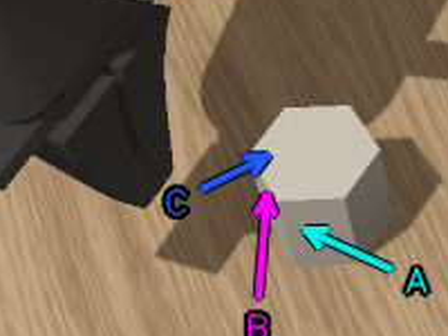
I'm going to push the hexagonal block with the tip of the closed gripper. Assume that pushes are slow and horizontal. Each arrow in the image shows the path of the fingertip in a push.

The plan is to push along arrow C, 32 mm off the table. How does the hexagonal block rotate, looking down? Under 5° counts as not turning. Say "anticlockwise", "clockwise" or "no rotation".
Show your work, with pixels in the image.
The push goes from (203, 188) to (266, 156).
In the image, it goes mostly right.
The center of mass is at (322, 186). Projected to the push's height, it's at (317, 165).
The push's line passes above the center of mass.
Pushing right, above the center of mass, turns it clockwise.
Answer: clockwise
